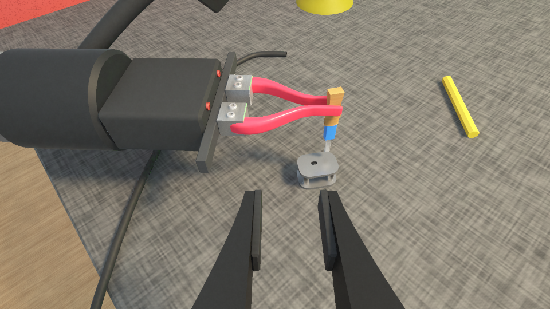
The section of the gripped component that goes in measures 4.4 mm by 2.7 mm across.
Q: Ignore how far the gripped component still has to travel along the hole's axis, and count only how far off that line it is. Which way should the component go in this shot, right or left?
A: It should go left.
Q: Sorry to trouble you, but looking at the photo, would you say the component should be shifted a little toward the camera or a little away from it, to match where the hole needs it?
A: toward
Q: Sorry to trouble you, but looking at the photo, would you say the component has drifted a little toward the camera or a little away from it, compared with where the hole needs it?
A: away
